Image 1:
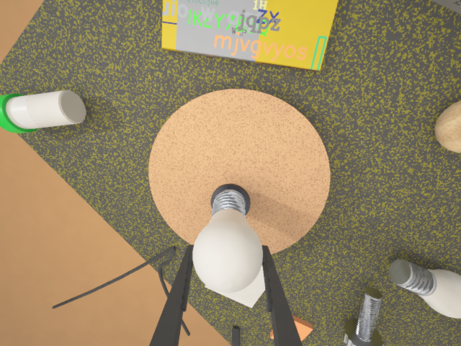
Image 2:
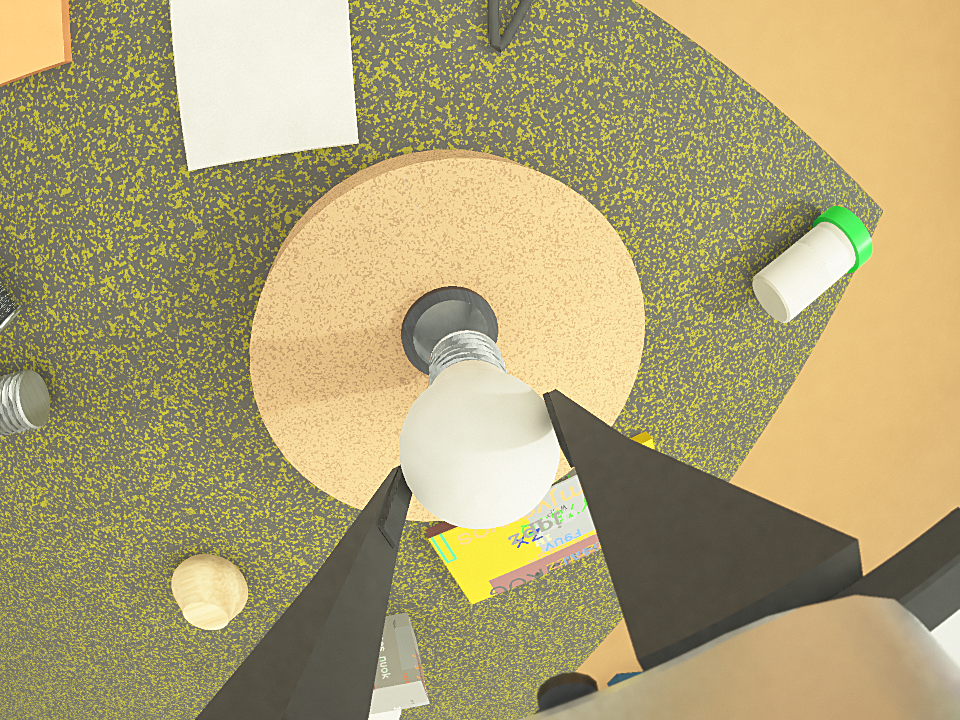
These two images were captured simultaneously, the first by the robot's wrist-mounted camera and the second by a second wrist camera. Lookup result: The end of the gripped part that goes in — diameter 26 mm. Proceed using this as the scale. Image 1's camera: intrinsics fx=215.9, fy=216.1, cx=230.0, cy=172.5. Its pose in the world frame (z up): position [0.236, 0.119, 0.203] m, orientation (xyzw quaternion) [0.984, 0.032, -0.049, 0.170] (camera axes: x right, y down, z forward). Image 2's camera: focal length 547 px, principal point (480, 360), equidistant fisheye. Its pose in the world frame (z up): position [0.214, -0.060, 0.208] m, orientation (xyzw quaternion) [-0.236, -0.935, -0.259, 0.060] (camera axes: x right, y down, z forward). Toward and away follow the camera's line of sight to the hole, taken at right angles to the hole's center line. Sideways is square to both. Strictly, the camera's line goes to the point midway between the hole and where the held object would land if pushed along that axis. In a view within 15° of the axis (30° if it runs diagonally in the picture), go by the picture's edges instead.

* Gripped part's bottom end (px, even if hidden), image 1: (228, 203)
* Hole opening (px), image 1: (230, 203)
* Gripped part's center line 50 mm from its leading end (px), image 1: (227, 249)
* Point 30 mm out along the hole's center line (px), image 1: (226, 222)
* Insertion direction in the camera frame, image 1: [0.11, -0.33, 0.94]
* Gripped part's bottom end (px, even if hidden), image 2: (465, 362)
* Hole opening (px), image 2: (450, 335)
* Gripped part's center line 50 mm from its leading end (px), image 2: (478, 442)
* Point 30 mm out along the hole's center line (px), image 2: (469, 375)
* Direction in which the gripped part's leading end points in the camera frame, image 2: [-0.09, -0.42, 0.90]
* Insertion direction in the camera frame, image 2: [-0.24, -0.46, 0.86]
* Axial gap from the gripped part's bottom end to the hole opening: 0.0113 m
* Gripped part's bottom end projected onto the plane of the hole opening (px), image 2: (458, 348)
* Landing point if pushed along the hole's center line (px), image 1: (230, 197)

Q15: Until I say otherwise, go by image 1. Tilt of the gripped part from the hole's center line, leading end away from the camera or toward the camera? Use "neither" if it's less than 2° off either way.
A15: Toward

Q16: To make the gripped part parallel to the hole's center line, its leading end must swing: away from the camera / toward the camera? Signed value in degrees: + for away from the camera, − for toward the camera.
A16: 5.3

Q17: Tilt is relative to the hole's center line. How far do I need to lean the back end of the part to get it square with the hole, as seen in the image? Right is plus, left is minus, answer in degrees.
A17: -7.1°

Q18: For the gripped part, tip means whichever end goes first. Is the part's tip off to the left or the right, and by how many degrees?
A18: The left, 7.1°

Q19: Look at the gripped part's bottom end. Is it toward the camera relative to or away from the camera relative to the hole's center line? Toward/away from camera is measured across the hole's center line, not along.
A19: Toward

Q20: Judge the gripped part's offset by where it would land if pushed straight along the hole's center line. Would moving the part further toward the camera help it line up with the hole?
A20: No
